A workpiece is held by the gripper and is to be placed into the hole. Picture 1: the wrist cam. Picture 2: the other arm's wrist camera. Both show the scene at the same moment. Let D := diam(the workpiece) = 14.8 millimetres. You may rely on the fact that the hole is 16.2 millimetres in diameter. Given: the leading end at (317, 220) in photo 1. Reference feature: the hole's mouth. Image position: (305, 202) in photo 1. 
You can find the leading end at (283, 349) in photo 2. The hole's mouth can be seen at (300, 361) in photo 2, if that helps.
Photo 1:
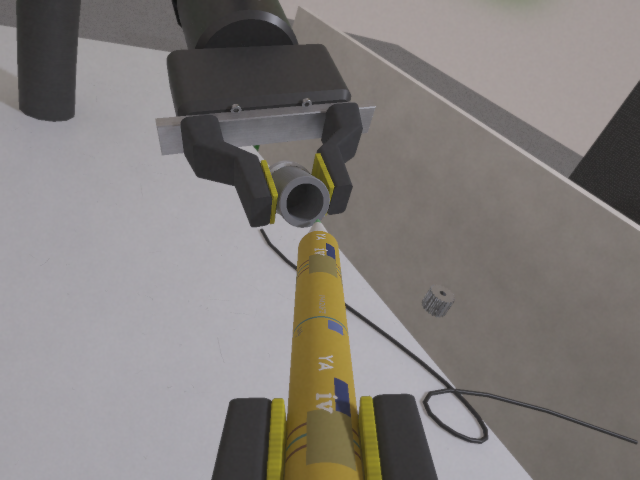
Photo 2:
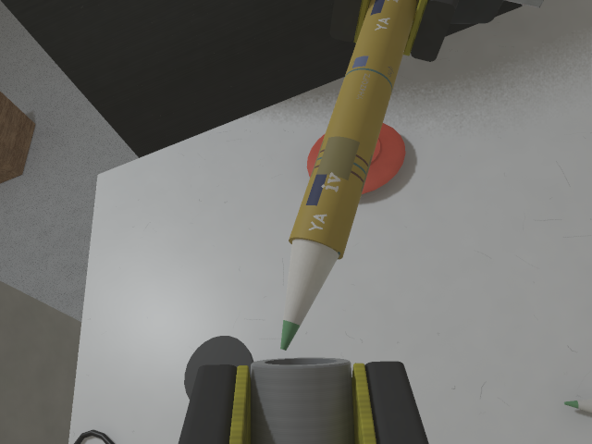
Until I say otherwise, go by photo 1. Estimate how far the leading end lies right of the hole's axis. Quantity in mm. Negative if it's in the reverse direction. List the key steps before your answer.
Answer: Leading end at (317, 220), hole at (305, 202)
Gap along the axis ≈ 2.1 mm
Pushed straight in, it lands at (315, 219)
Its miss has a component of 10.7 px right
Scale that way ≈ 2.28 px/mm
Offset = 10.7 / 2.28 = 4.7 mm
=> 4.7

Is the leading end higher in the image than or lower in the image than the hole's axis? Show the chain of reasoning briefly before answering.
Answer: Leading end at (317, 220), hole at (305, 202)
Gap along the axis ≈ 2.1 mm
Pushed straight in, it lands at (315, 219)
Its miss has a component of 17.8 px down in the image
Scale that way ≈ 2.31 px/mm
Offset = 17.8 / 2.31 = 7.7 mm
=> lower

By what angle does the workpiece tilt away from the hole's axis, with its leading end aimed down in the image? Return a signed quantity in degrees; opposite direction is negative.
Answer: -6
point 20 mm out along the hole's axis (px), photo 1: (321, 215)
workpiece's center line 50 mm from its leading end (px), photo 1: (319, 282)
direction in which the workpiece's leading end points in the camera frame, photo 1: [-0.01, -0.43, 0.90]
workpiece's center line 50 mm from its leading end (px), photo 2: (340, 170)
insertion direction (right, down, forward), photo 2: [0.02, 0.97, -0.24]
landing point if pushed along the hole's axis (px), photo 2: (283, 358)
